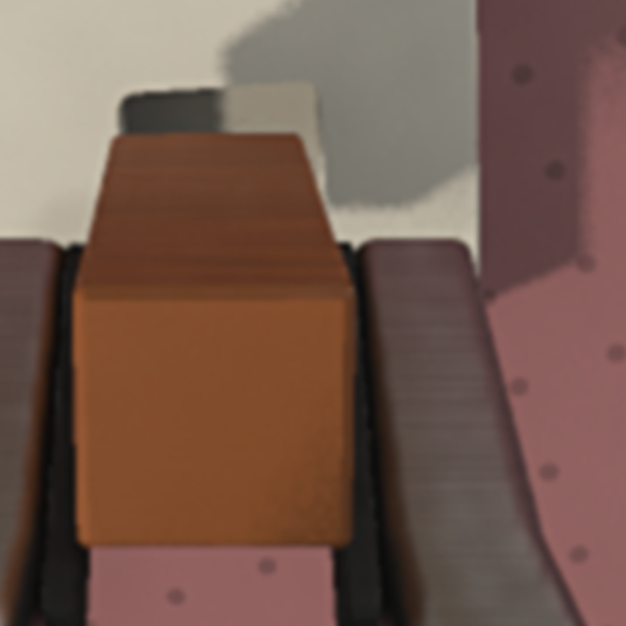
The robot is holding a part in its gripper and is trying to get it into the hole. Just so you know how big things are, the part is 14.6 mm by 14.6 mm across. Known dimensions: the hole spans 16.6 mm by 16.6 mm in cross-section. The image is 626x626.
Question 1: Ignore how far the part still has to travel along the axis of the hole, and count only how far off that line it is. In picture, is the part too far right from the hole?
No
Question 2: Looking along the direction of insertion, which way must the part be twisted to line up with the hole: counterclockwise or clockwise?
counterclockwise
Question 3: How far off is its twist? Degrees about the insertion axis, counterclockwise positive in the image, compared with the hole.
-3.5
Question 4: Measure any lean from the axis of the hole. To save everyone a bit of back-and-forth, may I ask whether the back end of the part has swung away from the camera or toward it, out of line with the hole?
Toward
